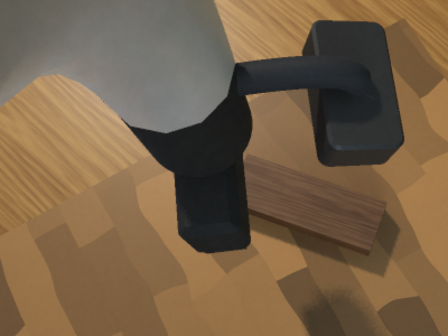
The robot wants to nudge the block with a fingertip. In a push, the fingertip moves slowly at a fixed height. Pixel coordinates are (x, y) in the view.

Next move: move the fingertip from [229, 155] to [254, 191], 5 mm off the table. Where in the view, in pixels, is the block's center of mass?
[308, 205]

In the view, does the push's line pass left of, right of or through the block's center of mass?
Left of it

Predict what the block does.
It slides, and turns counterclockwise by about 15° (seen from above).
